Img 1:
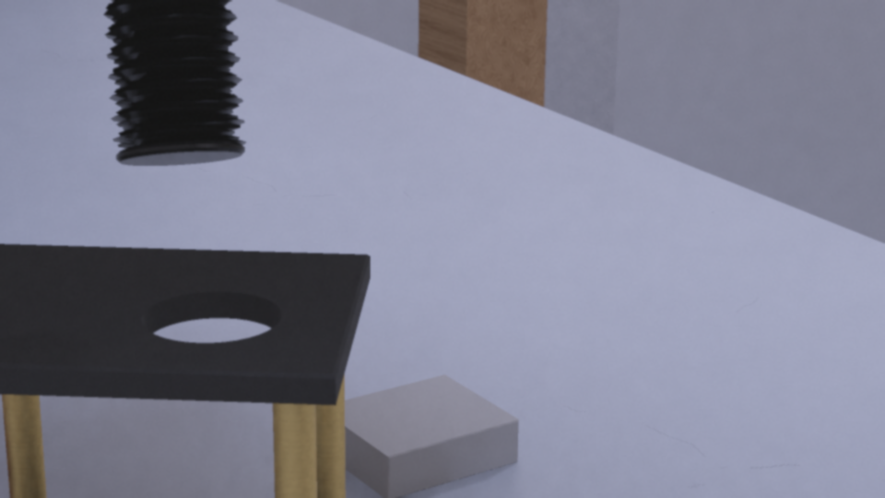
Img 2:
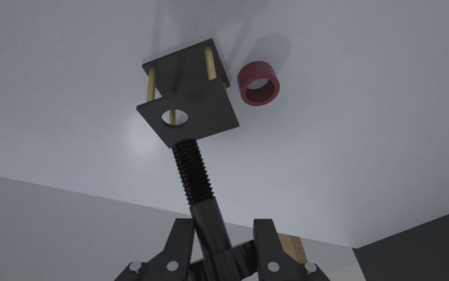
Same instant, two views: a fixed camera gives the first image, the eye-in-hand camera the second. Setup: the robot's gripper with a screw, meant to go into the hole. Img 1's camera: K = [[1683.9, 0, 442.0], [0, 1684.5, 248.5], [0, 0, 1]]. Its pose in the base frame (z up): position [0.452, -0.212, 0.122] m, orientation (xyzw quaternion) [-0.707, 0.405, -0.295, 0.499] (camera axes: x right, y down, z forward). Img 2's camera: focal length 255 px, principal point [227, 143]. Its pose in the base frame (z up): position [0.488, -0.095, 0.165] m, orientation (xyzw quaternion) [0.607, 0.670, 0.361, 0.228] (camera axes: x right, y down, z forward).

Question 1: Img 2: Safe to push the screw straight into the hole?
Not yet. Swing the screw's tail end 14° left and 17° closer to the camera, pivoting on its tip. Shift the screw 5.0 mm left and 1.7 mm closer to the camera. Then guide it straight in.
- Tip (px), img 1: [181, 159]
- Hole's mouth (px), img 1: [212, 316]
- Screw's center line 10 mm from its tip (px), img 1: [175, 76]
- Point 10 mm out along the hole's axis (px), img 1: [209, 237]
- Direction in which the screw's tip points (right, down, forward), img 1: [0.08, 1.00, -0.04]
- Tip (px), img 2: [183, 143]
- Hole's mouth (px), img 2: [175, 119]
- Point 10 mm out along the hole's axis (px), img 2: [175, 131]
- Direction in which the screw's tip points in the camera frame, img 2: [-0.33, -0.88, 0.33]
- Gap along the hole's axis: 18.6 mm
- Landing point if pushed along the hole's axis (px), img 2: [183, 121]
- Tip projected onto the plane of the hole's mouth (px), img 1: [187, 304]
